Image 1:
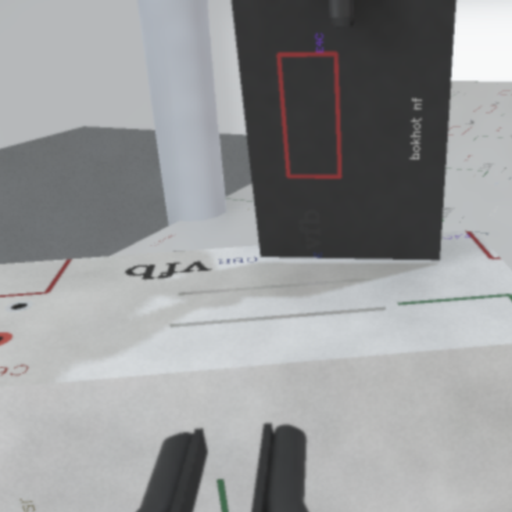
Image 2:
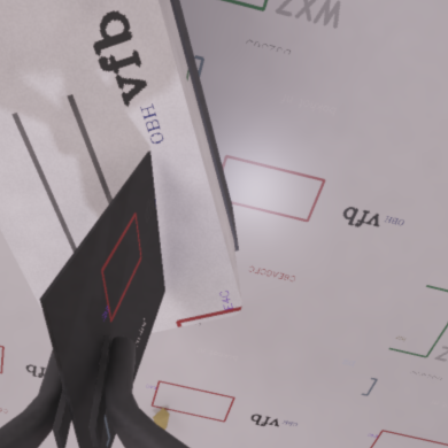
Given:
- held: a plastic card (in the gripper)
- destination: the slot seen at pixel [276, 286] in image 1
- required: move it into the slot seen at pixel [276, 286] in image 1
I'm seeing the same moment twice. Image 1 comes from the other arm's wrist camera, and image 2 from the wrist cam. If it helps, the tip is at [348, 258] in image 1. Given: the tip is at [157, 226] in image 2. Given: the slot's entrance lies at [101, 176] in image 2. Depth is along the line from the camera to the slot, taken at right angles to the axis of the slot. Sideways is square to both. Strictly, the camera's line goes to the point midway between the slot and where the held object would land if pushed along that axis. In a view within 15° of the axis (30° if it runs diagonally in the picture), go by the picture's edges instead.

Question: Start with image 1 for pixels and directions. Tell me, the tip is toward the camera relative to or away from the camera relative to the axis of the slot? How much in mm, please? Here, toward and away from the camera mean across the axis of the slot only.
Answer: Away, 14.5 mm

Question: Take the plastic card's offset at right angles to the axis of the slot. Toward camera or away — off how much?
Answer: 14.5 mm away from the camera.

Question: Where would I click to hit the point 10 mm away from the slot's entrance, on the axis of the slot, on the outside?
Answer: [274, 252]

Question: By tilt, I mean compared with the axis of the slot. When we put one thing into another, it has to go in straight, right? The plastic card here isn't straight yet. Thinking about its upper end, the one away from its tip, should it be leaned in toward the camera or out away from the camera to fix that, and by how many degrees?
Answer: Out away from the camera, 7 degrees.

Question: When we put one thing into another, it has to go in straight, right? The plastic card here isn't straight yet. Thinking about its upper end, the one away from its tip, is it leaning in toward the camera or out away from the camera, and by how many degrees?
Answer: In toward the camera, 7 degrees.

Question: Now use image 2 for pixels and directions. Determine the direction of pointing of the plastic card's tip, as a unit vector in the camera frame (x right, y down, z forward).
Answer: [0.19, -0.51, 0.84]

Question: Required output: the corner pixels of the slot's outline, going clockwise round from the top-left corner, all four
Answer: [67, 97], [73, 95], [130, 245], [125, 246]

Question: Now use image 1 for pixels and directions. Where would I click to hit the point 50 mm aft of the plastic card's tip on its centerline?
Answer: [344, 86]

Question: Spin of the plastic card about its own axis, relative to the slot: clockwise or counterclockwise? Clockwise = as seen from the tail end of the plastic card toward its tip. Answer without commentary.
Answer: Clockwise

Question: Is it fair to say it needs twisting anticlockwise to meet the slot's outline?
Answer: Yes

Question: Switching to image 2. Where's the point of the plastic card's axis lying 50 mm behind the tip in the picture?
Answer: [119, 308]

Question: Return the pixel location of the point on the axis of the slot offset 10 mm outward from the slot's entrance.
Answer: [95, 186]

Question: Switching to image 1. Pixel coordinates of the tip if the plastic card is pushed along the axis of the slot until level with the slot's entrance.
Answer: [349, 263]

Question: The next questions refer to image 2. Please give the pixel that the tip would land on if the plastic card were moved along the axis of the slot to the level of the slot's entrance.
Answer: [158, 224]

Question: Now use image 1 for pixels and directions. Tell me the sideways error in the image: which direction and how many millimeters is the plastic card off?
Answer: Right, 21.3 mm

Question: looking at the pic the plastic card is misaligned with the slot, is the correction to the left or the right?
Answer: to the left

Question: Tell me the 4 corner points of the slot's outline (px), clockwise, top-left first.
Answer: [179, 292], [372, 277], [373, 280], [178, 295]

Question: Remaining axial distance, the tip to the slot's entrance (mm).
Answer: 1.4 mm

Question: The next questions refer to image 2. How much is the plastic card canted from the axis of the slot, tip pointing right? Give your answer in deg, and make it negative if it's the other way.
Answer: +6

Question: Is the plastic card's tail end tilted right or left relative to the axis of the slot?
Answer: Left
